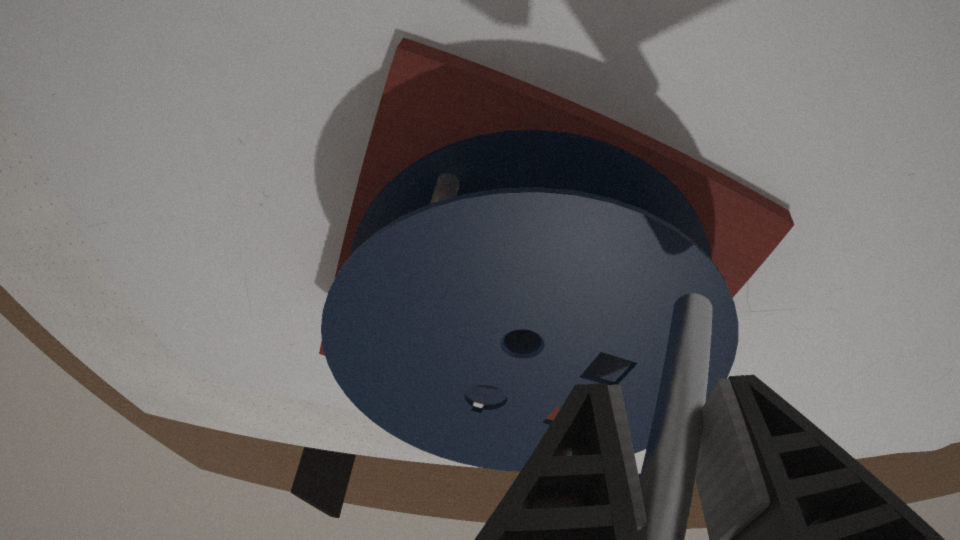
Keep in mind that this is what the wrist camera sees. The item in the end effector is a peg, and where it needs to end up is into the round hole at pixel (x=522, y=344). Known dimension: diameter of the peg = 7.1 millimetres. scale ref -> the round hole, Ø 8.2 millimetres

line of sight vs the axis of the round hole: 49°
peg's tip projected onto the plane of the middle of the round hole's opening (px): (680, 268)
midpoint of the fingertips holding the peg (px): (655, 412)
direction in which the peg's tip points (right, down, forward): [0.39, -0.54, 0.74]
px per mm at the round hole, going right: 4.6
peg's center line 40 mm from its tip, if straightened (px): (746, 527)
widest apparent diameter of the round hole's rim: 38 px
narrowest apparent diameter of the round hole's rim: 25 px

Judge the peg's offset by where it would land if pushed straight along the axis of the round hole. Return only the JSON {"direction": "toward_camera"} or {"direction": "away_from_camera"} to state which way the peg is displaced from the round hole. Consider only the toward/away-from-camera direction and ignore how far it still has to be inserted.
{"direction": "toward_camera"}

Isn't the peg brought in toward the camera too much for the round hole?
Yes

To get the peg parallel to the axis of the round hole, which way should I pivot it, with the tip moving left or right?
left

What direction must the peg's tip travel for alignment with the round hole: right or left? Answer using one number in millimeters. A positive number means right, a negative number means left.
-33.9

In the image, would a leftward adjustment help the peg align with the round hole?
Yes

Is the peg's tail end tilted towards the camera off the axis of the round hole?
yes

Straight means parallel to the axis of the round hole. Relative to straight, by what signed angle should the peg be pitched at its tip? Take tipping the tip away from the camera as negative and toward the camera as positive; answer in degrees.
+8°
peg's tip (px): (693, 309)

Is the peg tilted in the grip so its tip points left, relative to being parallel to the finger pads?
no
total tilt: 19°
